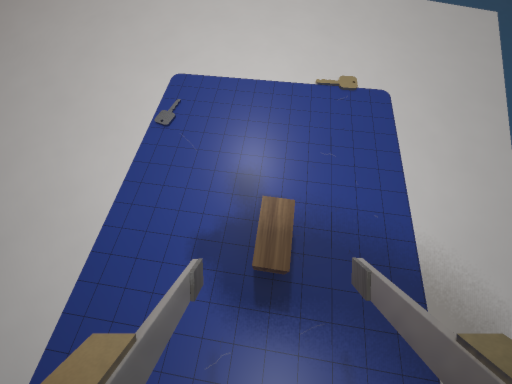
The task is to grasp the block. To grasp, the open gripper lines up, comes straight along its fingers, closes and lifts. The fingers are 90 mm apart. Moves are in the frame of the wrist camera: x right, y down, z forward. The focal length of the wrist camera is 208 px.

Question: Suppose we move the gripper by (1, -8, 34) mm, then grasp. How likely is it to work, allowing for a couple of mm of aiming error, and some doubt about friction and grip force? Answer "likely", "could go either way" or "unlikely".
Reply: could go either way
